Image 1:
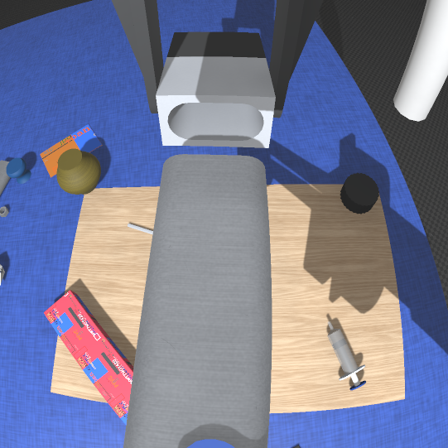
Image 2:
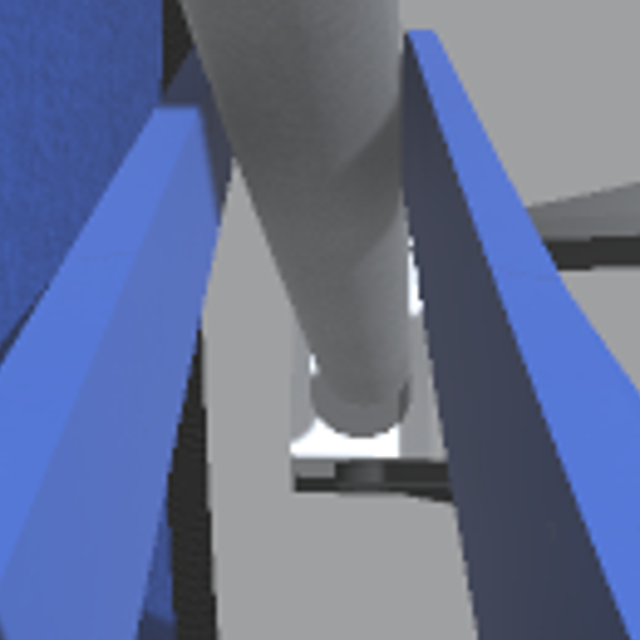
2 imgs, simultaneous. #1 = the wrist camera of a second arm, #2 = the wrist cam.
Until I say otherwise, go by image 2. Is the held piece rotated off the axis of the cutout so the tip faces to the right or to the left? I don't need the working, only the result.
Right
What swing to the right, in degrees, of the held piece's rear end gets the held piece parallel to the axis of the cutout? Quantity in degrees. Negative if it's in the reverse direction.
5
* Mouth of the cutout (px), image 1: (215, 122)
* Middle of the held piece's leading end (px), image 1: (214, 169)
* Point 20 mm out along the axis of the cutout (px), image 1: (214, 158)
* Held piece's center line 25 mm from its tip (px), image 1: (211, 237)
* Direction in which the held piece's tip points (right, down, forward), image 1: [0.10, -0.83, 0.54]
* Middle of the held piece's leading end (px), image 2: (364, 307)
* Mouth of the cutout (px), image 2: (360, 343)
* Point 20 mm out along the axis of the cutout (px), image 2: (365, 315)
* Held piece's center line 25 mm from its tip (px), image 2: (356, 262)
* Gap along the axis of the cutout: 0.0253 m
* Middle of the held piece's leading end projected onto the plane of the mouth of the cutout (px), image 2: (358, 342)
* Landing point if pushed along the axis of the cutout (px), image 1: (215, 123)
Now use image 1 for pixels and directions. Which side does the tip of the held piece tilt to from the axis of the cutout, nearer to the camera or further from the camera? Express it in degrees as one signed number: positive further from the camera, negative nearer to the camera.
-5
